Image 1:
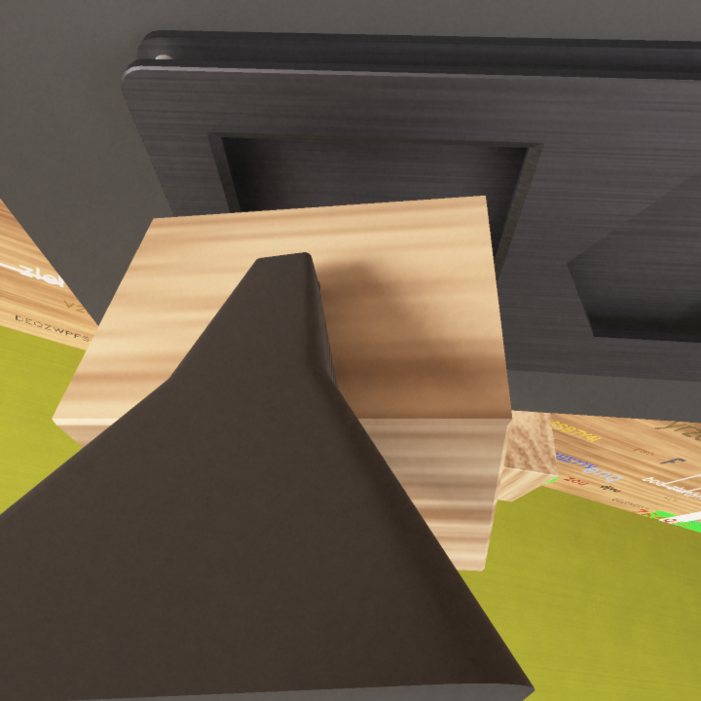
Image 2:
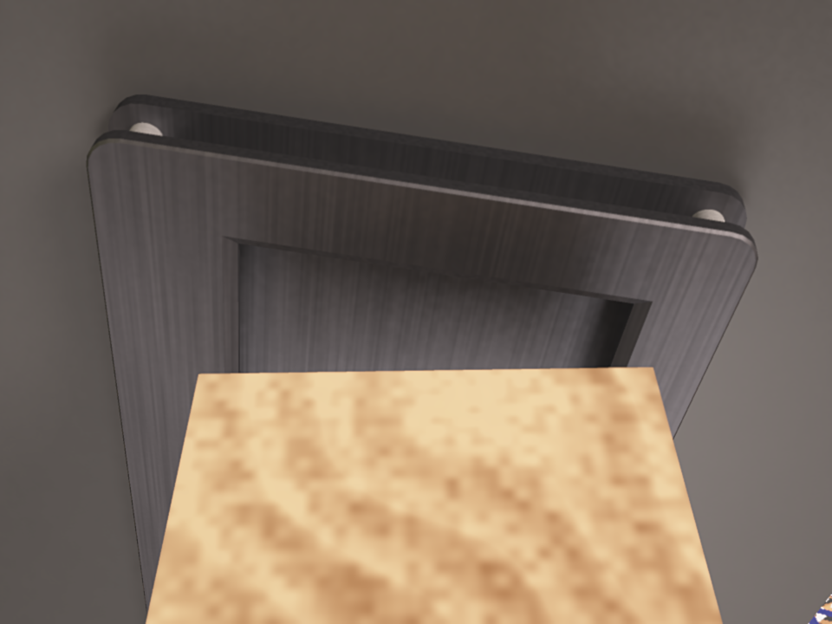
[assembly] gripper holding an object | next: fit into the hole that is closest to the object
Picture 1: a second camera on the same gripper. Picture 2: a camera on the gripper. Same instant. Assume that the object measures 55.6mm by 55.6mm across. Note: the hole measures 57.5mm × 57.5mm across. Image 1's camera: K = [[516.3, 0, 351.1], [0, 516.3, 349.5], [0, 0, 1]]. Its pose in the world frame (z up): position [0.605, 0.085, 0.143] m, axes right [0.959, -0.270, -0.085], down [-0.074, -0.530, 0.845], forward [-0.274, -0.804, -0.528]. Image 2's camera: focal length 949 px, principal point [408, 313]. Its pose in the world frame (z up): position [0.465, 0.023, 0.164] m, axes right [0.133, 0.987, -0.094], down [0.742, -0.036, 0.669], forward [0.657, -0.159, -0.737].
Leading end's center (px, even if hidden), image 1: [338, 318]
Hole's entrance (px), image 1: [370, 253]
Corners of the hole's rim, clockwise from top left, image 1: [219, 141], [530, 152], [473, 330], [268, 319]
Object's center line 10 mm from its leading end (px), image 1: [333, 356]
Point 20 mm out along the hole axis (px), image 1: [364, 324]
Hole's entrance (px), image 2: [411, 412]
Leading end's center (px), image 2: [425, 502]
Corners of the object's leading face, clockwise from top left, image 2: [204, 373], [646, 367], [593, 599], [258, 604]
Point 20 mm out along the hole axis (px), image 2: [399, 513]
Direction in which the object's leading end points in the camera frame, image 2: [-0.01, -0.68, 0.73]
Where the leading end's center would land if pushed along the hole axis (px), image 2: [436, 393]
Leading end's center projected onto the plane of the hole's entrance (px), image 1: [347, 242]
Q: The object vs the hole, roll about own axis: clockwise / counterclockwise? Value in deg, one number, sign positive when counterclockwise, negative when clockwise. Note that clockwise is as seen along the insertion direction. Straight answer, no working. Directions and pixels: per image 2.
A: +8
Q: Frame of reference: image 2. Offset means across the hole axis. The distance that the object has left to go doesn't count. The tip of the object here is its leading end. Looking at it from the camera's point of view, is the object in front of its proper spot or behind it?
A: front
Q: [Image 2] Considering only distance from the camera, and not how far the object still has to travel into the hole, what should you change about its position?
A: Move it farther from the camera
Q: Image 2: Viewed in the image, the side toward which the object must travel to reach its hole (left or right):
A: Left
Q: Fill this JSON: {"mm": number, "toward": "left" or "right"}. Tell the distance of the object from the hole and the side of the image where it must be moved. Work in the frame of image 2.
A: {"mm": 3.6, "toward": "left"}
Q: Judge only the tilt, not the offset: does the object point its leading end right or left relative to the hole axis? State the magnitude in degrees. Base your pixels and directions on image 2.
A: 6° left
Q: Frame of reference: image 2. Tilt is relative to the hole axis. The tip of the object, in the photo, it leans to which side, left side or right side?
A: left
